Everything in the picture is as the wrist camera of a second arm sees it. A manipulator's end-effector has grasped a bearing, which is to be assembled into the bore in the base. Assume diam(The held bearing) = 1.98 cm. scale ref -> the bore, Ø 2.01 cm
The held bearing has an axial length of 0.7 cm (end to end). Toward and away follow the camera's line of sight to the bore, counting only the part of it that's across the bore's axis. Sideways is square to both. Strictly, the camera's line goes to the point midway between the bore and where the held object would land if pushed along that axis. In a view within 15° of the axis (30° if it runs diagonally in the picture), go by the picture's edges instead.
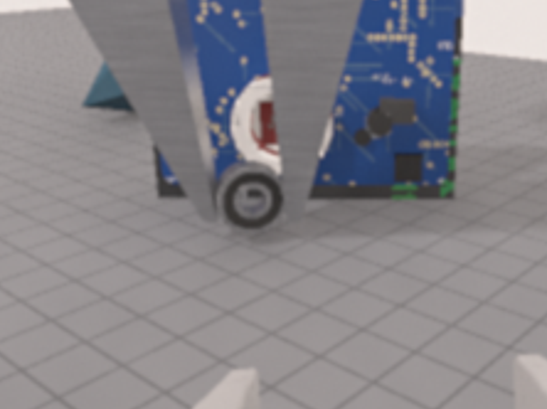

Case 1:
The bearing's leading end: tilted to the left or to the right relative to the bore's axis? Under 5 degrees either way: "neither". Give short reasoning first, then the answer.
Leading end at [249, 193]
10 mm back along its center line: [255, 204]
If it were straight, that would be at [244, 206]
The difference has a component of 9.5 px to the right
At about 3.71 px/mm, that's 9.5 / 3.71 = 2.6 mm
Its back end leans asin(2.6 / 10) = 15° that way, so its leading end points to the left
Final answer: left
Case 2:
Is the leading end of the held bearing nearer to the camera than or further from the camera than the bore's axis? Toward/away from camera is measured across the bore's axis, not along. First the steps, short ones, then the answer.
Leading end at [249, 193], bore at [281, 127]
Gap along the axis ≈ 23.7 mm
Pushed straight in, it lands at [260, 168]
Its miss has a component of 46.1 px further from the camera
Scale that way ≈ 3.06 px/mm
Offset = 46.1 / 3.06 = 15.1 mm
Final answer: further
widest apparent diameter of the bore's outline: 65 px
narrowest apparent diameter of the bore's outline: 62 px
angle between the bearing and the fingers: 65 degrees
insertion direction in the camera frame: [0.03, -0.34, 0.94]
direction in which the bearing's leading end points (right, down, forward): [-0.27, -0.30, 0.91]
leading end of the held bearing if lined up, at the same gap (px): [272, 148]
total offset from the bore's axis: 15.1 mm
